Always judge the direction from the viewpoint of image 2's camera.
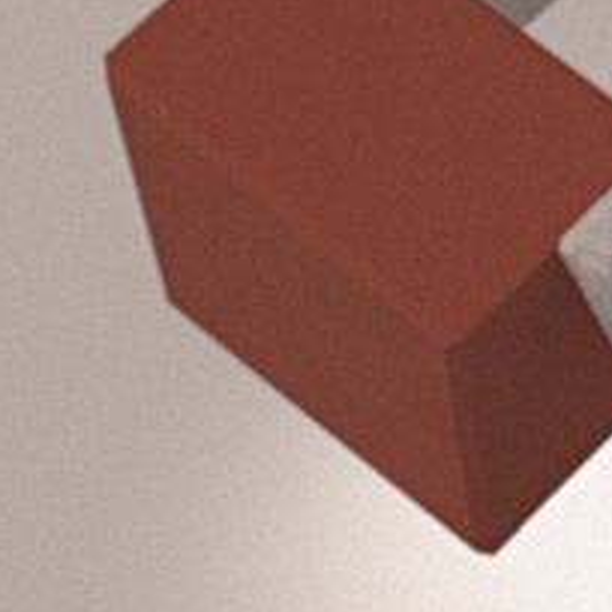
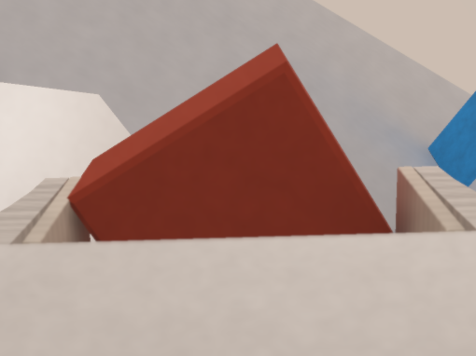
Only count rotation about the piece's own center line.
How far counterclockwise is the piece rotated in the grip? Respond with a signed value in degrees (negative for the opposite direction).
30

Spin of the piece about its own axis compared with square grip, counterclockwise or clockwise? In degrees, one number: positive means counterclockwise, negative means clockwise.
30
